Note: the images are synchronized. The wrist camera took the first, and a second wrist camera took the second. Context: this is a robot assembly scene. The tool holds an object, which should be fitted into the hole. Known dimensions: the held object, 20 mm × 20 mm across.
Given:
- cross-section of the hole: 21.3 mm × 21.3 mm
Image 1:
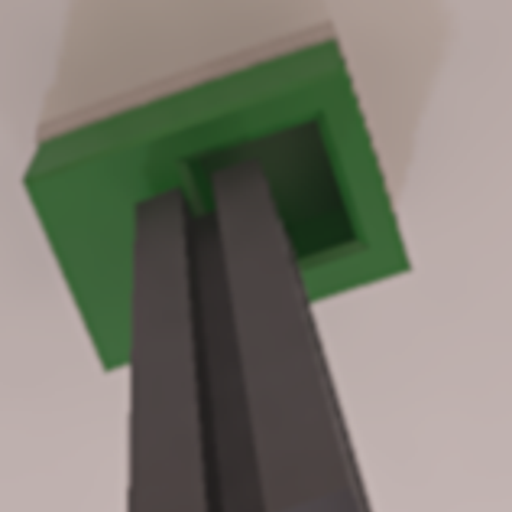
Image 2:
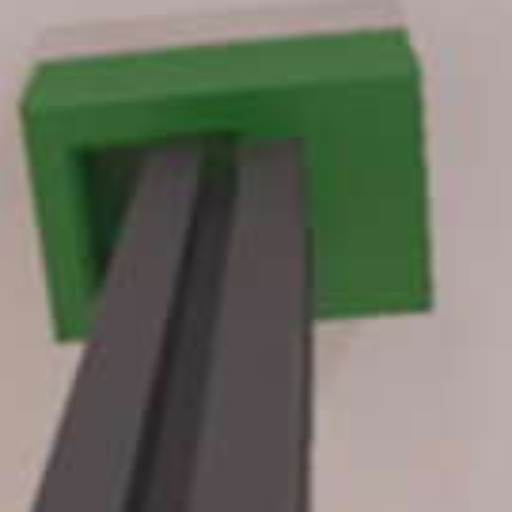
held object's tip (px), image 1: [219, 237]
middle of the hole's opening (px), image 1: [273, 204]
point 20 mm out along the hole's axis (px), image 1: [278, 248]
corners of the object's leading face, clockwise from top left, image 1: [134, 203], [257, 156], [301, 271], [182, 315]
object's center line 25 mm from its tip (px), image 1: [227, 295]
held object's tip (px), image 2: [233, 214]
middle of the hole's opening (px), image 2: [164, 221]
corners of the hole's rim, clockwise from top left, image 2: [76, 154], [235, 139], [250, 286], [96, 300]
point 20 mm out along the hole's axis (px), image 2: [158, 277]
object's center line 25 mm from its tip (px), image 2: [223, 286]
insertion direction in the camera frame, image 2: [0.04, -0.49, 0.87]
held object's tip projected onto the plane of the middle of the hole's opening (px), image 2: [233, 206]
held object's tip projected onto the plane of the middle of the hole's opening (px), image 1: [219, 230]
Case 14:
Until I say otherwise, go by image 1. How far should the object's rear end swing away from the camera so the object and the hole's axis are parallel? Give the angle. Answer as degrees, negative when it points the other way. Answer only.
+1
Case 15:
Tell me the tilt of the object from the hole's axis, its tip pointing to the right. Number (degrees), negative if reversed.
-3
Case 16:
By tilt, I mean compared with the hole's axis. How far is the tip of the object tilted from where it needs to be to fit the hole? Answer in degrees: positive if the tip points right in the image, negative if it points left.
-3°
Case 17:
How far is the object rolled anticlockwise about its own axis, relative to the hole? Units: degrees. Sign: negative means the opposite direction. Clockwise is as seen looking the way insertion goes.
+1
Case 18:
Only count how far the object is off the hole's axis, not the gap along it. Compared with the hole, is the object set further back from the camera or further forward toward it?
Further back
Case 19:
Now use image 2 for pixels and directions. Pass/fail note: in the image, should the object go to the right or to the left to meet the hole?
To the left
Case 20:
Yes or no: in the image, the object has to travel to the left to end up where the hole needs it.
Yes
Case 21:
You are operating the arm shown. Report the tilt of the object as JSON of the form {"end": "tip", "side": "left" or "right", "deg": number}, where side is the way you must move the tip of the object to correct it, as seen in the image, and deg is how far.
{"end": "tip", "side": "left", "deg": 3}
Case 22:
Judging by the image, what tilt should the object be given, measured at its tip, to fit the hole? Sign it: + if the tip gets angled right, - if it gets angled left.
-3°
